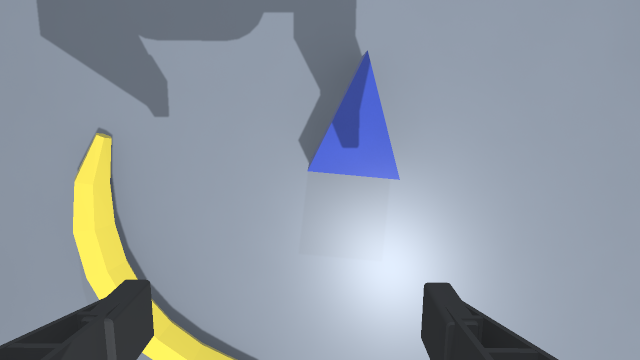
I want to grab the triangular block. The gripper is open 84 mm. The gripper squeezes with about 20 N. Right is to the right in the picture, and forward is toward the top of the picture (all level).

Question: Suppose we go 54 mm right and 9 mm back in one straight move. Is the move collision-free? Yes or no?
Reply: Yes
